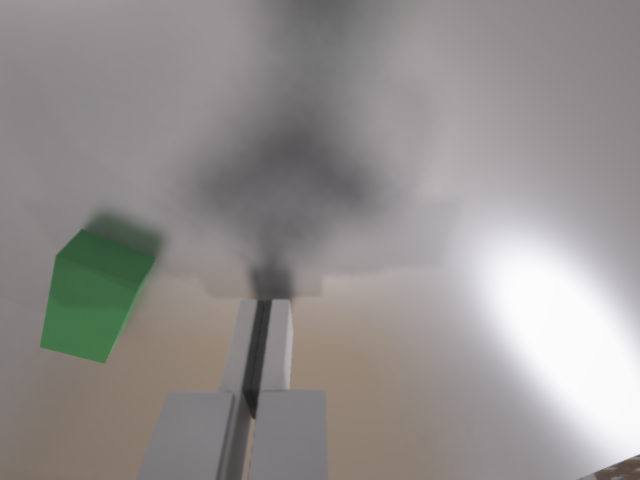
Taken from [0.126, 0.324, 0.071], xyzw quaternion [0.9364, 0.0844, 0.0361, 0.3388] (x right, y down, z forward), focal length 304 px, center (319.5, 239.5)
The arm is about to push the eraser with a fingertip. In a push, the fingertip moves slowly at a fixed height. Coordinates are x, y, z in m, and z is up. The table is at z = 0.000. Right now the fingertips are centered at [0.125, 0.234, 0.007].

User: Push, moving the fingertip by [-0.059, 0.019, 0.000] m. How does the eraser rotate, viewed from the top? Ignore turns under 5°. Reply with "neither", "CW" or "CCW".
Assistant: CCW
